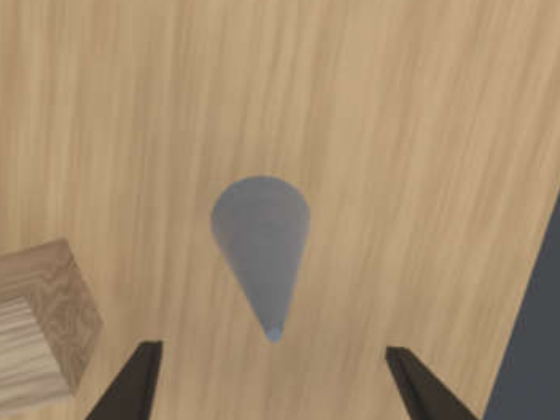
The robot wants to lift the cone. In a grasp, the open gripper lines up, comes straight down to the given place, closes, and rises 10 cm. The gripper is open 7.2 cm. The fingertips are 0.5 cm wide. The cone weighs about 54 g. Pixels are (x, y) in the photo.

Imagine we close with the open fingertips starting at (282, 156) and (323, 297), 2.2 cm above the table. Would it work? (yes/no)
no
